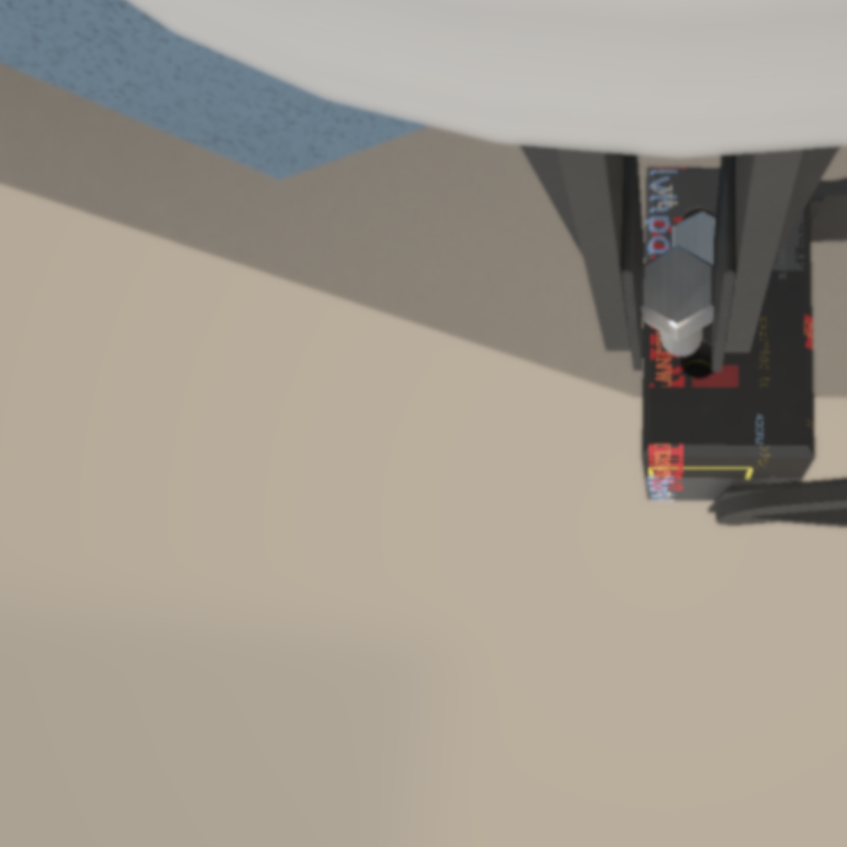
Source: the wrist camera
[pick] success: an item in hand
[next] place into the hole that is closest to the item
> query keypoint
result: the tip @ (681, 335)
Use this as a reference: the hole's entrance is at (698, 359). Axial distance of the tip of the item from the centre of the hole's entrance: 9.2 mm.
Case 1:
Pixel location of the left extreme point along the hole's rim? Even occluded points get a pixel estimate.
(678, 358)
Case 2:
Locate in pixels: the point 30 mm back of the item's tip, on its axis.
(678, 297)
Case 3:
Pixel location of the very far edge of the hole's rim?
(699, 340)
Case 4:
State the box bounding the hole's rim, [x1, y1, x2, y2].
[679, 340, 718, 378]
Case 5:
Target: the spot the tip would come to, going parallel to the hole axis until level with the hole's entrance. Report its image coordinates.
(680, 353)
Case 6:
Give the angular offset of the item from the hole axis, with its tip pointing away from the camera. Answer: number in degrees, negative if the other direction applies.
11
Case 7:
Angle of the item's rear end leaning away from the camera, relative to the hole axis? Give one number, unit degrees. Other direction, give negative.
-11
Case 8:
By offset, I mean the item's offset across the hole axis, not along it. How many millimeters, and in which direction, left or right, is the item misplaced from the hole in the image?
3.7 mm, left
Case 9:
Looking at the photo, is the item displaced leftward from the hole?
Yes
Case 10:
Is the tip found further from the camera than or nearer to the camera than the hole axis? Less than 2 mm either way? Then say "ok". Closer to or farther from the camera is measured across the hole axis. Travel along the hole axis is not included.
ok
